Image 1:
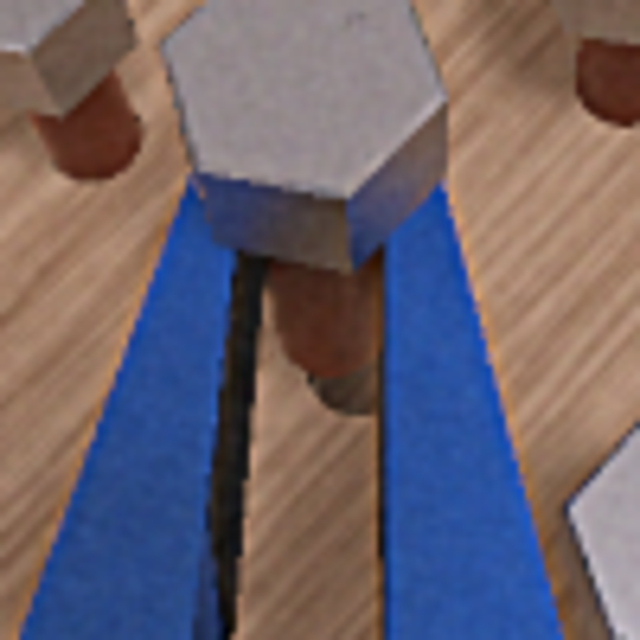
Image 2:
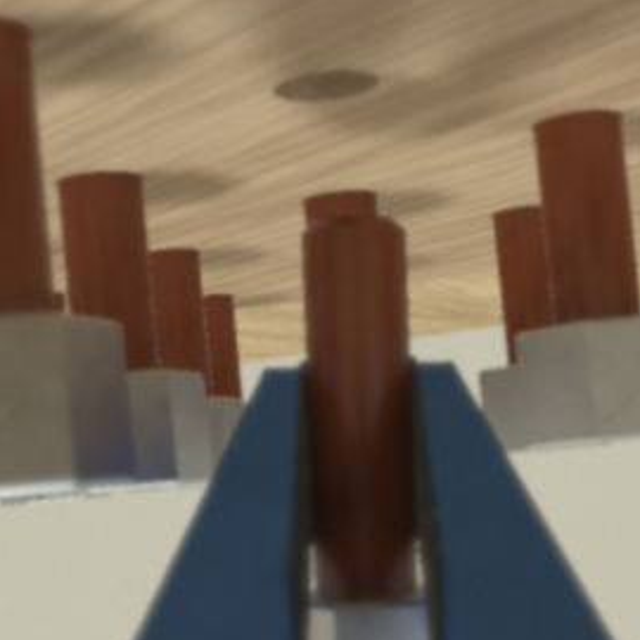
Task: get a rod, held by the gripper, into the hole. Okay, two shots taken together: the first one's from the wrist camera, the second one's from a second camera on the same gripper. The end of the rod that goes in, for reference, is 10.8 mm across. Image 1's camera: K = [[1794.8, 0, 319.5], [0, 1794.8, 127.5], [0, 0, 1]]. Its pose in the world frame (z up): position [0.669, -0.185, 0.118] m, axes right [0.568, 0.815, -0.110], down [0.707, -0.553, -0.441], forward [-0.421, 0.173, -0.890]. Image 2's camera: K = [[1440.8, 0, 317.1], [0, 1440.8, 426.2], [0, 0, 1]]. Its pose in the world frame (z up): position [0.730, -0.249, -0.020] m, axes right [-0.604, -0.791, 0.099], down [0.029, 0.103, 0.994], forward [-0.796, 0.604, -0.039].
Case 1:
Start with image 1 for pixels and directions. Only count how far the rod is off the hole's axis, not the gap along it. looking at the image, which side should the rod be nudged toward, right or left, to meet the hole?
right
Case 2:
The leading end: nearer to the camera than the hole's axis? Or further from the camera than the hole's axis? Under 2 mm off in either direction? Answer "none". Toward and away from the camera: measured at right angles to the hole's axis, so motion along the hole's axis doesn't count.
none
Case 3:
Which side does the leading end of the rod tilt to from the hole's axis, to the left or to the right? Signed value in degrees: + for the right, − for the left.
-3.8
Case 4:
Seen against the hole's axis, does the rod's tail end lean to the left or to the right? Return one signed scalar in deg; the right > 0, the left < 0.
3.8
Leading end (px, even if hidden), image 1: [331, 328]
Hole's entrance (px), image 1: [358, 365]
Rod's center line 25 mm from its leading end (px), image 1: [319, 222]
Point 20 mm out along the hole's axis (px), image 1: [339, 297]
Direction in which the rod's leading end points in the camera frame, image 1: [0.05, 0.46, 0.89]
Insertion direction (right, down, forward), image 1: [0.11, 0.44, 0.89]
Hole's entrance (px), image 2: [326, 86]
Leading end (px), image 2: [353, 222]
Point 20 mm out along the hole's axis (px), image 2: [345, 277]
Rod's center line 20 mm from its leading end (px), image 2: [360, 417]
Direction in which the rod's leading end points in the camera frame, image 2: [-0.04, -1.00, 0.02]
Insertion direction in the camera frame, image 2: [-0.10, -0.99, 0.04]
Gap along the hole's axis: 15 mm
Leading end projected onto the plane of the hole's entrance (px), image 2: [338, 82]
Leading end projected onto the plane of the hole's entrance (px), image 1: [345, 376]
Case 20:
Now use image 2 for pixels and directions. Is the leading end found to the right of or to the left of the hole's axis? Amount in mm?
Right, 1 mm
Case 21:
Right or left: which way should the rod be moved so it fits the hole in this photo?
left
